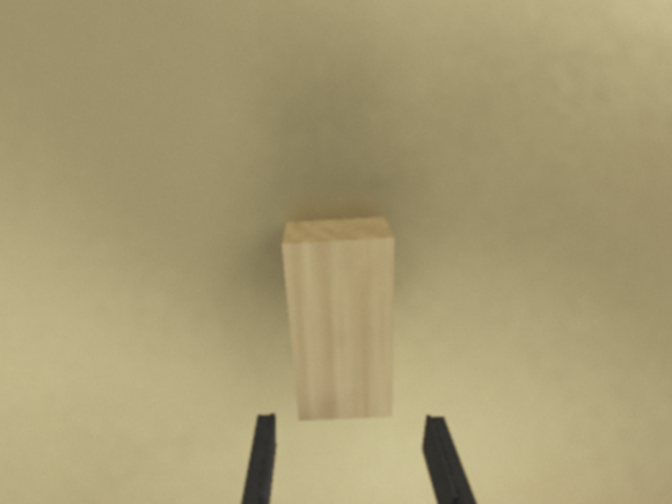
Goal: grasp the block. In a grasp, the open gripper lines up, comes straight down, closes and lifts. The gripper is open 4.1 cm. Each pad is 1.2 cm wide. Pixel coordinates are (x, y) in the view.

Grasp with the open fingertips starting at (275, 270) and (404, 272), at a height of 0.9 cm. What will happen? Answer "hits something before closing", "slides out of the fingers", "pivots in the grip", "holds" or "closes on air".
holds
